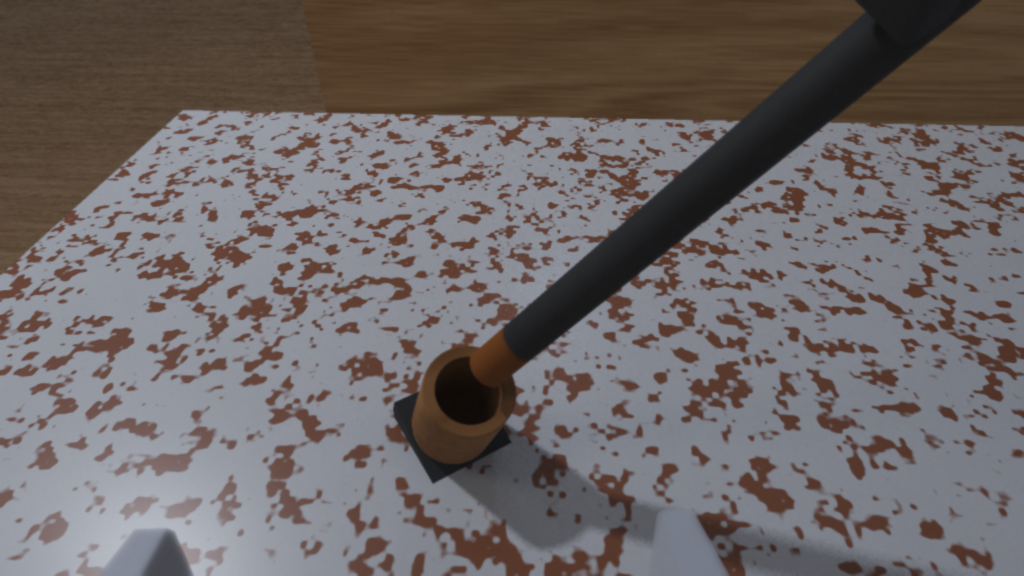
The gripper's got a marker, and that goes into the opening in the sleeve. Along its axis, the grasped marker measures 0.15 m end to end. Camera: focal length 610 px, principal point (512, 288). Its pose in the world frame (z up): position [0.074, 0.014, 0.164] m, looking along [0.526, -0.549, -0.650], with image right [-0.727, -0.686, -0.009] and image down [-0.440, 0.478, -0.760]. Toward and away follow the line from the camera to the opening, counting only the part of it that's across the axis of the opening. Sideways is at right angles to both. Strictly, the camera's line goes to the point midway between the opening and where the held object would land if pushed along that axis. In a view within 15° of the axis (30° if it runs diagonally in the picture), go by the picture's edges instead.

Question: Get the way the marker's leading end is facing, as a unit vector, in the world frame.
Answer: [0.48, 0.43, -0.77]
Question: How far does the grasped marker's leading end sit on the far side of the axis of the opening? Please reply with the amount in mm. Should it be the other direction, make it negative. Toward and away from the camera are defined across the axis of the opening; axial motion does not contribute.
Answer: 5.6
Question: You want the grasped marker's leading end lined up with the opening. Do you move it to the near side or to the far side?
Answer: near side
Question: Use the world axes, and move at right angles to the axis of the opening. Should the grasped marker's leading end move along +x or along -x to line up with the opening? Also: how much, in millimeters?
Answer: 0.8 mm -x
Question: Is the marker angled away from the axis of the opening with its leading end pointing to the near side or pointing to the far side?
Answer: near side
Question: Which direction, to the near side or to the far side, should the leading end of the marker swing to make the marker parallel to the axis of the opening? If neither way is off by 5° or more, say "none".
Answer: far side
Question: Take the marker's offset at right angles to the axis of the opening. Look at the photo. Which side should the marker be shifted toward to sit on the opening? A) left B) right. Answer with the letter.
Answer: A
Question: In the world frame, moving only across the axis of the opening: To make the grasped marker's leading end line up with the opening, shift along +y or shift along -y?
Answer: +y
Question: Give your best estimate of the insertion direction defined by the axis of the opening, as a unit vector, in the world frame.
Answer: [0.41, -0.11, -0.90]
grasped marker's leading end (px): (484, 371)
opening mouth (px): (469, 389)
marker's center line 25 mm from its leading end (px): (545, 320)
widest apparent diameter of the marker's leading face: 34 px
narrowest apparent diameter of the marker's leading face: 21 px
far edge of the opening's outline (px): (485, 360)
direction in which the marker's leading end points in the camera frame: [-0.64, 0.58, 0.51]
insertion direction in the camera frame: [-0.22, 0.45, 0.87]
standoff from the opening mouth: 2.6 mm
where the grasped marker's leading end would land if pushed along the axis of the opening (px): (482, 374)
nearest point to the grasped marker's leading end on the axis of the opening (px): (471, 386)
